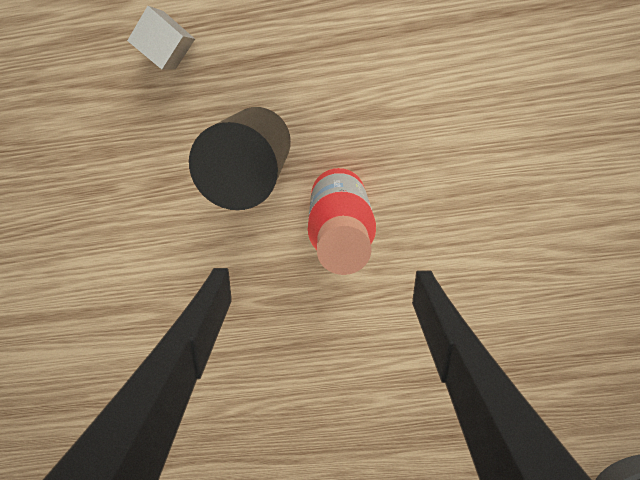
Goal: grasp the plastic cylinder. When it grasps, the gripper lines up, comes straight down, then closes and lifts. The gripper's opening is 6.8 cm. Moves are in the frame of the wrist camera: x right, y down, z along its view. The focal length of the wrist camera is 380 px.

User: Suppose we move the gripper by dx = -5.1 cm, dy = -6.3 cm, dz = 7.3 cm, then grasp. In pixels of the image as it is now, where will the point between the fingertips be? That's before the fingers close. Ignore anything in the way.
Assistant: [230, 157]

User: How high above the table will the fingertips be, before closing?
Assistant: 5.8 cm

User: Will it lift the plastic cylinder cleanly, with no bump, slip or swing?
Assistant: Yes
